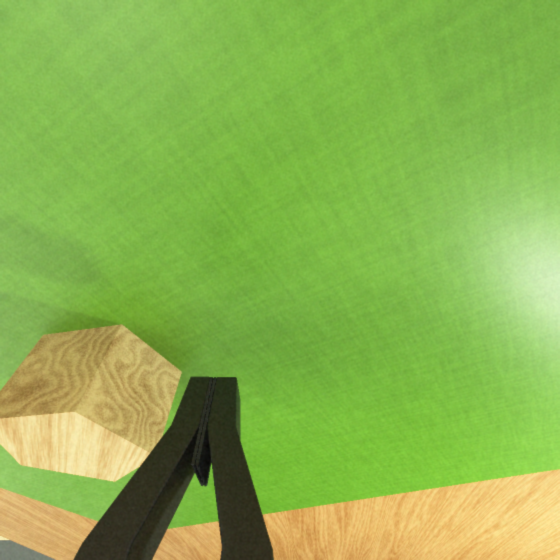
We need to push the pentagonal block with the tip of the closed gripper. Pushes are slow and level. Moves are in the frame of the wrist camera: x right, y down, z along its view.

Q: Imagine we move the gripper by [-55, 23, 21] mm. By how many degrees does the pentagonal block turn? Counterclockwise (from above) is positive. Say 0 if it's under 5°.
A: 0
